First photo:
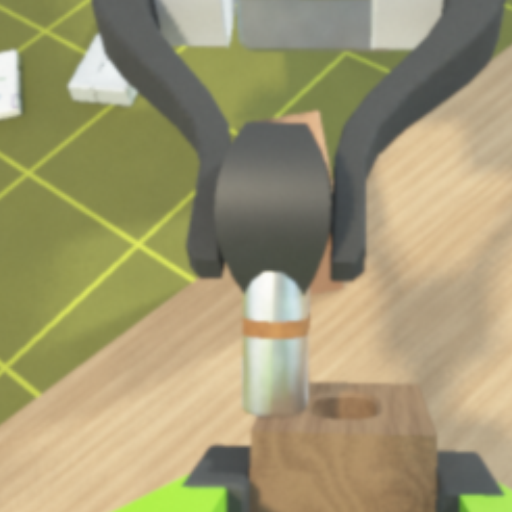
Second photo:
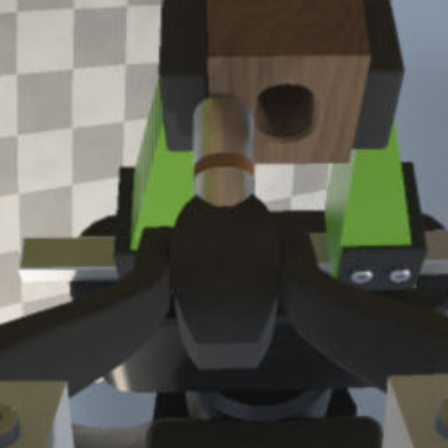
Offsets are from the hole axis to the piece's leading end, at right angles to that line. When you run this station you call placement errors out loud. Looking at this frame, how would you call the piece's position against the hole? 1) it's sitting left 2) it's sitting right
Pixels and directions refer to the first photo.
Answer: 1

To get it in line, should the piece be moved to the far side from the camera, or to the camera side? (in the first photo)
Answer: To the far side from the camera, 1 mm.

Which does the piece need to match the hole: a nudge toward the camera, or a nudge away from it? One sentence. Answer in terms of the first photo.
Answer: It needs a nudge away from the camera.
